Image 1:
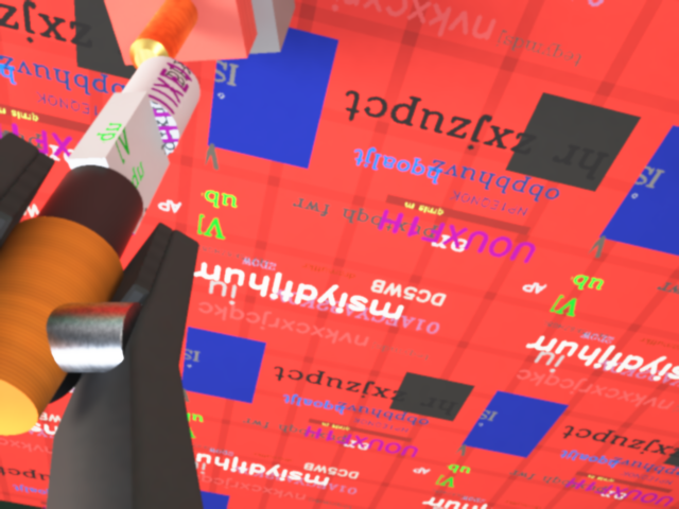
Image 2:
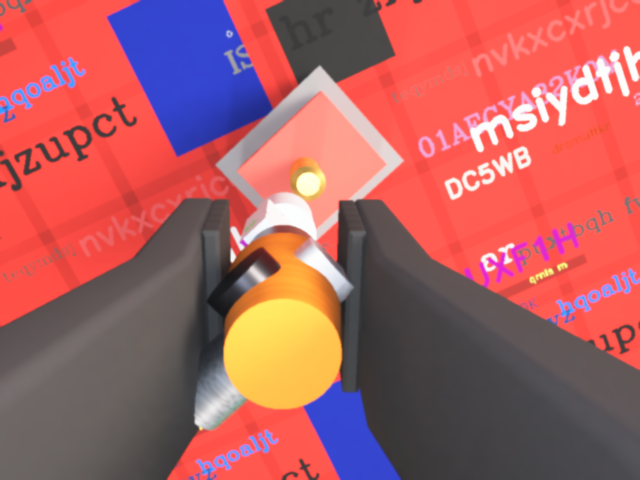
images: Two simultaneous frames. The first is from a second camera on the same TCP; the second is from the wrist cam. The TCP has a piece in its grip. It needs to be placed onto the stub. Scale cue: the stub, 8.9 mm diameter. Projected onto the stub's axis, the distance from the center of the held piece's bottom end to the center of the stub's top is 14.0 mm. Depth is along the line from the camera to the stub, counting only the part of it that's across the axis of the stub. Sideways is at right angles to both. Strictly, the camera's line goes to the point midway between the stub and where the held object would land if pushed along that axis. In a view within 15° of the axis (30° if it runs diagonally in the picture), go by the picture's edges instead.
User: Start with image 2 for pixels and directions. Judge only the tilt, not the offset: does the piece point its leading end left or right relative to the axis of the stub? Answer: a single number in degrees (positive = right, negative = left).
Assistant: 0
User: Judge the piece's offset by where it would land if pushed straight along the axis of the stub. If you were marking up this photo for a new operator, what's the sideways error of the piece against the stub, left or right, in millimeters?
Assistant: Left, 6.1 mm
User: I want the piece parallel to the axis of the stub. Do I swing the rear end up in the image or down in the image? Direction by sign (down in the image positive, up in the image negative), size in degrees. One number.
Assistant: 0
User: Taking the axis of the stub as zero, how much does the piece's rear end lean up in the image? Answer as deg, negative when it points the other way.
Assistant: 0
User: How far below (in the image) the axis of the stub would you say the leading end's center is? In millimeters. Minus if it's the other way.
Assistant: 6.4
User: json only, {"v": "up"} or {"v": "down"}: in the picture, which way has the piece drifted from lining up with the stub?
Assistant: {"v": "down"}
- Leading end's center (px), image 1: (168, 86)
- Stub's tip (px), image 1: (147, 61)
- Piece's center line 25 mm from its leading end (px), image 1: (128, 154)
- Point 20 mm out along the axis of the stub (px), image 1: (117, 105)
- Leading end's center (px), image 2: (283, 220)
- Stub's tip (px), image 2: (308, 184)
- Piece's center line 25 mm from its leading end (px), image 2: (283, 245)
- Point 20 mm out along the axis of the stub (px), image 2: (311, 195)
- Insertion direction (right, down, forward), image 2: [-0.06, -0.21, 0.98]
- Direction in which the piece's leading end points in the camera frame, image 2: [-0.06, -0.21, 0.98]
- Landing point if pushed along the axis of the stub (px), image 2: (283, 210)
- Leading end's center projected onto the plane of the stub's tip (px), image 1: (185, 56)
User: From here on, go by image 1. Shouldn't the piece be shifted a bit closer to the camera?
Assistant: No
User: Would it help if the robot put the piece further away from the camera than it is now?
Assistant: Yes
